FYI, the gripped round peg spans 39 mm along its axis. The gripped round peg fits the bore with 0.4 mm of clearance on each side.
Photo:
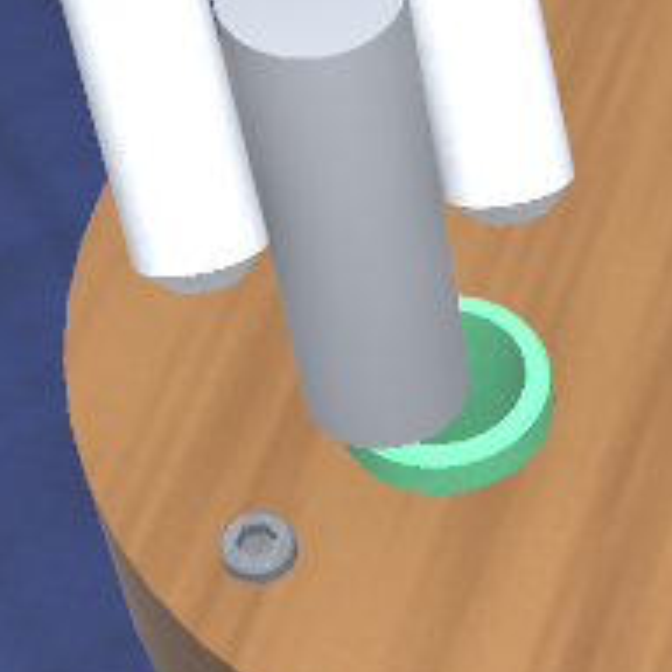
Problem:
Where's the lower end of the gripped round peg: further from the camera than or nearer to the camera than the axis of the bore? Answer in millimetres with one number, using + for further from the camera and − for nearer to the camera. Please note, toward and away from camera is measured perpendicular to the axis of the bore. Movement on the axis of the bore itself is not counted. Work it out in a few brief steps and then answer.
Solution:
Lower end at [386, 383], bore at [440, 376]
Gap along the axis ≈ 8.8 mm
Pushed straight in, it lands at [400, 457]
Its miss has a component of 73.9 px nearer to the camera
Scale that way ≈ 11.1 px/mm
Offset = 73.9 / 11.1 = 6.7 mm
Answer: -6.7
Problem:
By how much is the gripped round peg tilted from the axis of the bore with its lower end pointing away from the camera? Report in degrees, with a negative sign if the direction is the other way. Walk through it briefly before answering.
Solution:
Lower end at [386, 383]
30 mm back along its center line: [328, 86]
If it were straight, that would be at [331, 94]
The difference has a component of 8.2 px further from the camera
At about 12.06 px/mm, that's 8.2 / 12.06 = 0.7 mm
Its upper end leans asin(0.7 / 30) = 1° that way, so its lower end points nearer to the camera
Answer: -1
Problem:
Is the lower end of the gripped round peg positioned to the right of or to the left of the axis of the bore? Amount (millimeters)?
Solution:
left, 3.8 mm
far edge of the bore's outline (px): [428, 310]
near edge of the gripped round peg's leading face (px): [398, 447]
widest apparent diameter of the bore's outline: 172 px
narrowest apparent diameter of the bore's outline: 134 px
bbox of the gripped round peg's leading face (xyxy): [302, 319, 470, 448]
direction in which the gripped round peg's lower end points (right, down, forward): [-0.07, 0.57, 0.82]
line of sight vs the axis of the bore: 37°
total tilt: 1°
